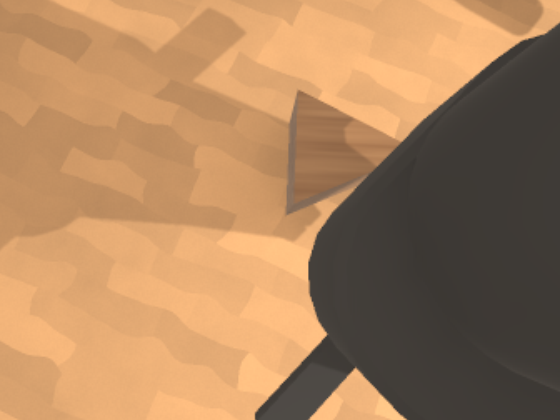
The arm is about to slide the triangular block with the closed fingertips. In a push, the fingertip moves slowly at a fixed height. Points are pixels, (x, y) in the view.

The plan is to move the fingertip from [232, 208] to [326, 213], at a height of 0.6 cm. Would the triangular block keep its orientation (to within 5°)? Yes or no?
No
